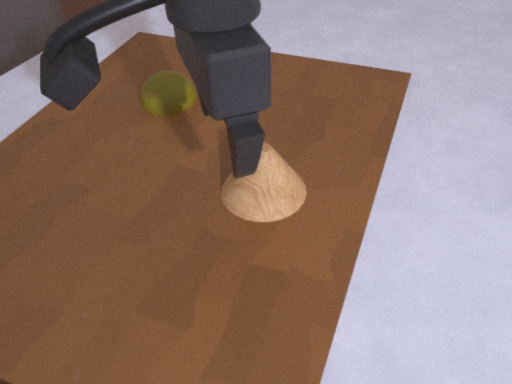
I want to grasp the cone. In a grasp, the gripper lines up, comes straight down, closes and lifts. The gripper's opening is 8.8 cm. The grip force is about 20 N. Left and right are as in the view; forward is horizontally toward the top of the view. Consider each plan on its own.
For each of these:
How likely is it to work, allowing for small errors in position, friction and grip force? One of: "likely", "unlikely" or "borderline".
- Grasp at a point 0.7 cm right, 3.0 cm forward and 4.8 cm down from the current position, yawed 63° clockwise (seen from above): unlikely
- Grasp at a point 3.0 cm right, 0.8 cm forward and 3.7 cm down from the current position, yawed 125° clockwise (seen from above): borderline
